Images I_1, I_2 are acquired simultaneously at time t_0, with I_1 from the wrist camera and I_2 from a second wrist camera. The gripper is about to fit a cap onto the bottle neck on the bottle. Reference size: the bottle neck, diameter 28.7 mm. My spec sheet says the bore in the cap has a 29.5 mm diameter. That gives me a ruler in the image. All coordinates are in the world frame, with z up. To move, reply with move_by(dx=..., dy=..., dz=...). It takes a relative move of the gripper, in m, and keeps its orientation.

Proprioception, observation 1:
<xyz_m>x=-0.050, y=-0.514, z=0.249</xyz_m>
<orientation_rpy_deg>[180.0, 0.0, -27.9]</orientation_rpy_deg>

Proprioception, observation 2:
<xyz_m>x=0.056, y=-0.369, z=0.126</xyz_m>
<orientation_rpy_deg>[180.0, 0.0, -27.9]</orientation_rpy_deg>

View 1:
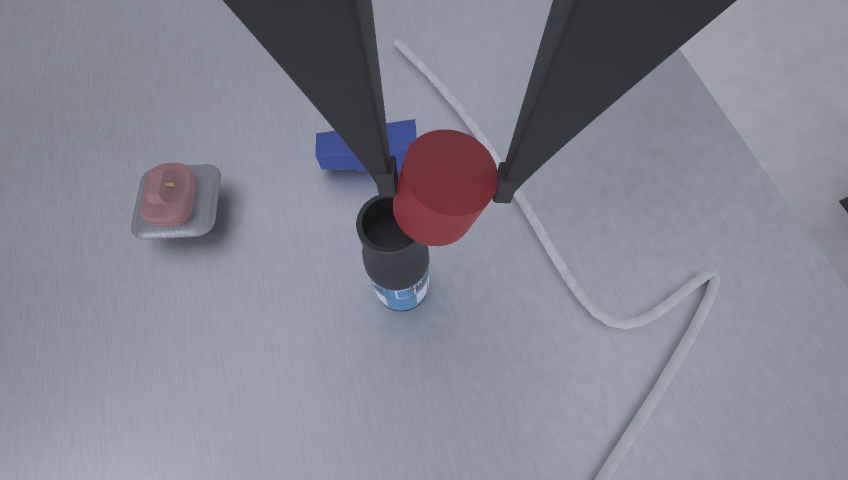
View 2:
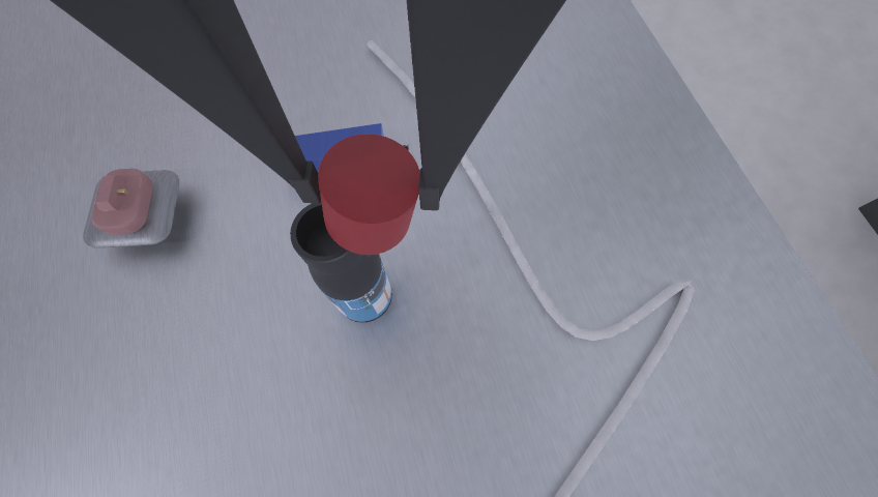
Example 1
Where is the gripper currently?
x=0.056, y=-0.369, z=0.126
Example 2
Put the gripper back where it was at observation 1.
move_by(dx=-0.106, dy=-0.145, dz=0.123)
